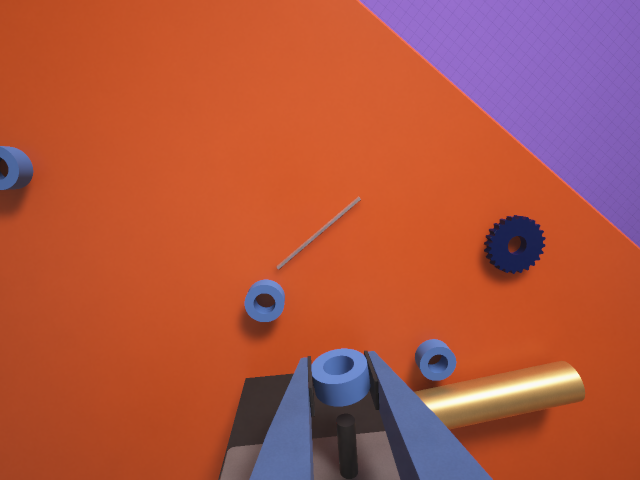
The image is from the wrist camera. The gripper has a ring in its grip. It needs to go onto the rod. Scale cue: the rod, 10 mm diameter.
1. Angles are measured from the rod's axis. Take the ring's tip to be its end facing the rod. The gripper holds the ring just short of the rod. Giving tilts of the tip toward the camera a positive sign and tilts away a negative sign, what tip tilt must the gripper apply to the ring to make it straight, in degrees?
+4°
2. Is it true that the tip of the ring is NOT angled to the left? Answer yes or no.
yes
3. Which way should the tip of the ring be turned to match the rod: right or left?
Left
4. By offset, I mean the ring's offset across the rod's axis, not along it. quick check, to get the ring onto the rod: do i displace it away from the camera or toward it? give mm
toward the camera, 4.9 mm
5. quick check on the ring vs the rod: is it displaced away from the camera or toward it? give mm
away from the camera, 4.9 mm
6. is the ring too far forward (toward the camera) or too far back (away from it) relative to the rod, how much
too far back, 4.9 mm
